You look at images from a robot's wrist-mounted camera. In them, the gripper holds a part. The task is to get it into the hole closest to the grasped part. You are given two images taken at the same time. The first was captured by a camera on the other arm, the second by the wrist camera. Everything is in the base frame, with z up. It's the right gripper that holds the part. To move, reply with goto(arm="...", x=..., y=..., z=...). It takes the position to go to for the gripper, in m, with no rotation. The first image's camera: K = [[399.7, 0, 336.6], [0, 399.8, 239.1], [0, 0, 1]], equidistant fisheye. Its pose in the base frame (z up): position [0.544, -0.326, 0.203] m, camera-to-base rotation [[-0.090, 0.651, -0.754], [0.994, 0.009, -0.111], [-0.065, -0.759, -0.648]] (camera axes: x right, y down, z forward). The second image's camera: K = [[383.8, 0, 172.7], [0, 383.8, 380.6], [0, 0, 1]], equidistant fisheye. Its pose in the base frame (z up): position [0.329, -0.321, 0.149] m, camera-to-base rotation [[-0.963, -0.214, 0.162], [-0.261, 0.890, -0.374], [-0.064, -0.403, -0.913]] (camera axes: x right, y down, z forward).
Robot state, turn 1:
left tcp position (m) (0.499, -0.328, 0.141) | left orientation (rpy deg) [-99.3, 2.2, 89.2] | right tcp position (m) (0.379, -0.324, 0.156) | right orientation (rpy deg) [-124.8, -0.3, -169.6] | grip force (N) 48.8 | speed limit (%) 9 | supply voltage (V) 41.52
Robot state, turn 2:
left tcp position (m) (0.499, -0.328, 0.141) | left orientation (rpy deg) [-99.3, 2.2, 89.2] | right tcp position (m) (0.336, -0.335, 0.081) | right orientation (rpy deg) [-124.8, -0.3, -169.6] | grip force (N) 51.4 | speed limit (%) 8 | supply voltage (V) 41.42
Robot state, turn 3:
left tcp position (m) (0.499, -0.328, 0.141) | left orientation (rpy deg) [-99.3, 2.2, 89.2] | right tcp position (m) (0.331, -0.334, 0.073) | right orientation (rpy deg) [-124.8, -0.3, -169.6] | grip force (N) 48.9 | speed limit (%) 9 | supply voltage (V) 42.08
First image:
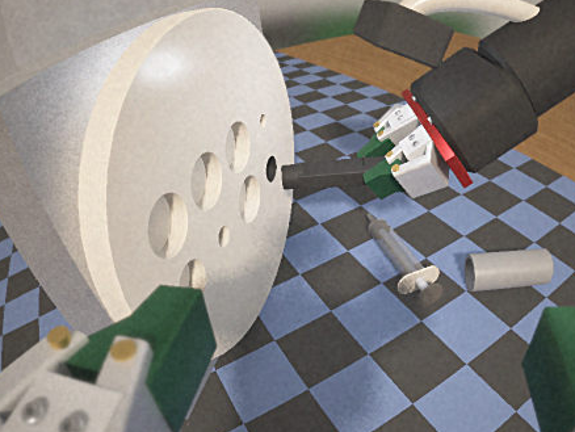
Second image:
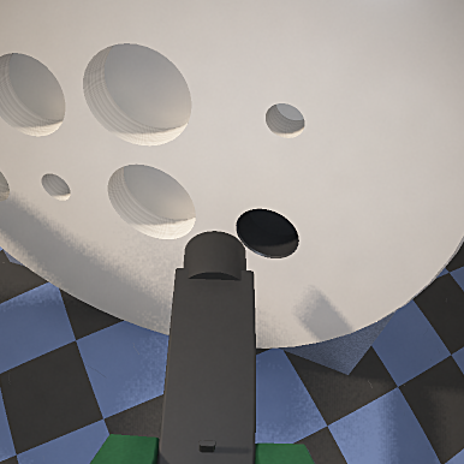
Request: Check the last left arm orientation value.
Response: [-99.3, 2.2, 89.2]
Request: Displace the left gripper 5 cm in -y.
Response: goto(arm="left", x=0.499, y=-0.378, z=0.141)
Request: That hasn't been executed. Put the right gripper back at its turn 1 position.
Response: goto(arm="right", x=0.379, y=-0.324, z=0.156)
